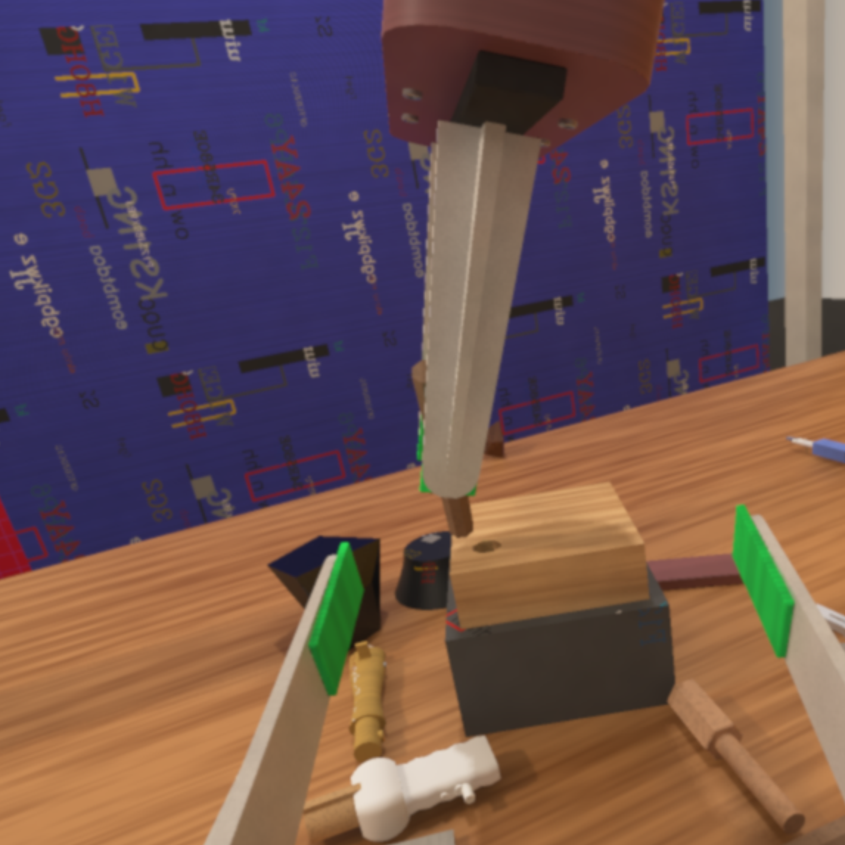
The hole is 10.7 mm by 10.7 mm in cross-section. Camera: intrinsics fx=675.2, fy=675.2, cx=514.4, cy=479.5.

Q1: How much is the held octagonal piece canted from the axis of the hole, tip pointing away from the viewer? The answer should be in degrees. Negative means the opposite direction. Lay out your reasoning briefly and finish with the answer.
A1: If it were straight, the held octagonal piece would be seen about 67° from end-on
It's seen about 33° from end-on
Its back end leans 67 - 33 = 34° toward the viewer, so its tip points away from the viewer
=> 34
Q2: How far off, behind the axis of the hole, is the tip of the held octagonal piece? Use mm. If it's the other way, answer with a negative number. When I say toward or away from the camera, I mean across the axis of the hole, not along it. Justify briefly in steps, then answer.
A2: Tip at (461,527), hole at (486,546)
Gap along the axis ≈ 10.2 mm
Pushed straight in, it lands at (466,551)
Its miss has a component of 0.8 px toward the viewer
Scale that way ≈ 1.09 px/mm
Offset = 0.8 / 1.09 = 0.7 mm
=> -0.7
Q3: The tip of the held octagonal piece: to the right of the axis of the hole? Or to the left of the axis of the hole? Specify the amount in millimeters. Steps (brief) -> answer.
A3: Tip at (461,527), hole at (486,546)
Gap along the axis ≈ 10.2 mm
Pushed straight in, it lands at (466,551)
Its miss has a component of 21.4 px to the left
Scale that way ≈ 2.55 px/mm
Offset = 21.4 / 2.55 = 8.4 mm
=> 8.4 mm left
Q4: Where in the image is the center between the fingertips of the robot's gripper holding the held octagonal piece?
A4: (444,476)
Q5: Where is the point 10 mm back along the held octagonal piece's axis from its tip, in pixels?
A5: (458,513)
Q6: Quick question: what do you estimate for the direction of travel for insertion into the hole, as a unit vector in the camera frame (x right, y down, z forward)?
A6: [0.15, 0.93, 0.34]
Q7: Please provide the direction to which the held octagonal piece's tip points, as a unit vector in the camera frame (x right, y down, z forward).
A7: [0.05, 0.59, 0.80]
